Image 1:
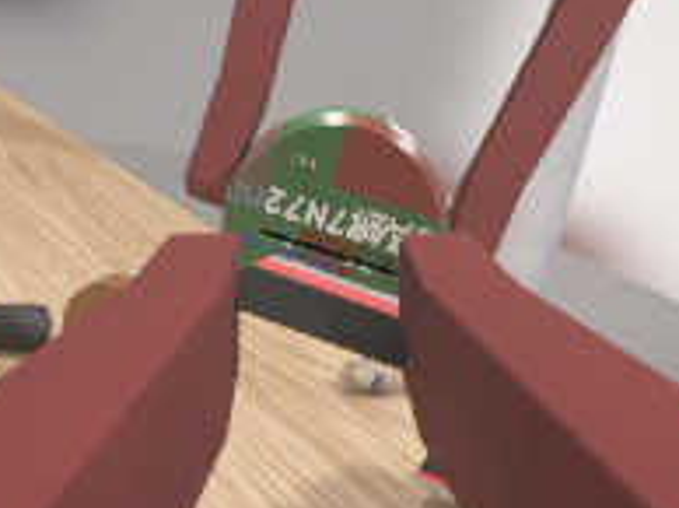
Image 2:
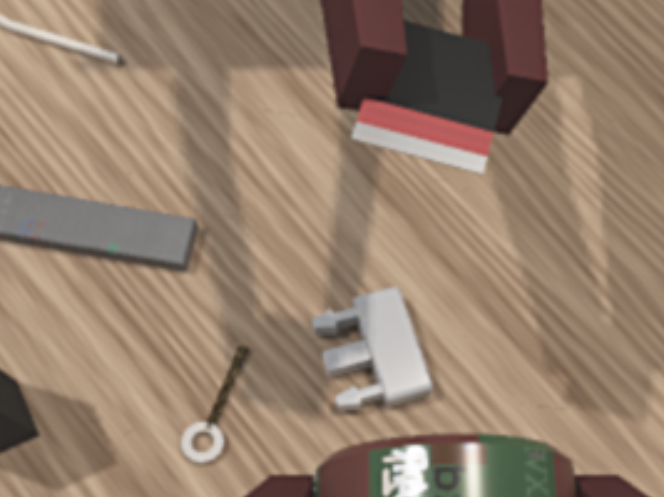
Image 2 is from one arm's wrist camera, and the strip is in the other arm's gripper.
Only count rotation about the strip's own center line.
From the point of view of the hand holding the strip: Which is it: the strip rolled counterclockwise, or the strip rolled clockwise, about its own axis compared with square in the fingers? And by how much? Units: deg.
16° clockwise
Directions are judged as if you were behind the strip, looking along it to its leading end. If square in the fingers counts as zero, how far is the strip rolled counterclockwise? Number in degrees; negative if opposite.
-16
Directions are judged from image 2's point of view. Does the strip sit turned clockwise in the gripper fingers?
no
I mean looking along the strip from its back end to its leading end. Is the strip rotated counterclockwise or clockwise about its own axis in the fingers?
clockwise
